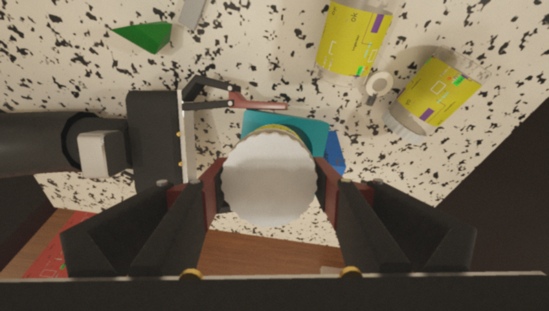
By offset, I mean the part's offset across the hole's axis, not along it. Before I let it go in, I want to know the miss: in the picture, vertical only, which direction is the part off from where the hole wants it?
Up
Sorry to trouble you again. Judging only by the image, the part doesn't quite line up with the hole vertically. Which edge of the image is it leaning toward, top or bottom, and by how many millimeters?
Top, 3.2 mm
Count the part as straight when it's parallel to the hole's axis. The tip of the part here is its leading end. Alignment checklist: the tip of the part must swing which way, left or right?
left
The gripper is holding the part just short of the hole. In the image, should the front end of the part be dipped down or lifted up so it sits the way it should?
up
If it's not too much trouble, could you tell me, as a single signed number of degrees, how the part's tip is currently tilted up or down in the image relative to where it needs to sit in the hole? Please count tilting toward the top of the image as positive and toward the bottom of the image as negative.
-3.9°
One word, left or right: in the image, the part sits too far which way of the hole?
left
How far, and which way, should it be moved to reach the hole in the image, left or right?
11.0 mm right
